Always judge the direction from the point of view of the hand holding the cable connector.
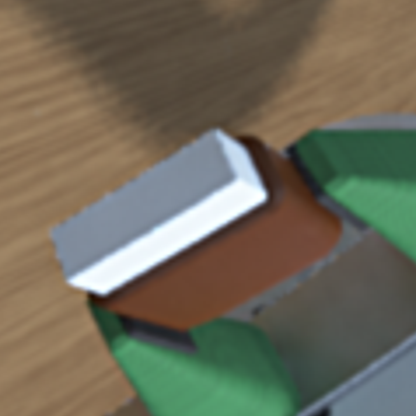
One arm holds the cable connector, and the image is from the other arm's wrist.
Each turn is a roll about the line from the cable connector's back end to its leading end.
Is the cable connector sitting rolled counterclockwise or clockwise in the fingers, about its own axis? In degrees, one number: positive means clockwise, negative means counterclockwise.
-7
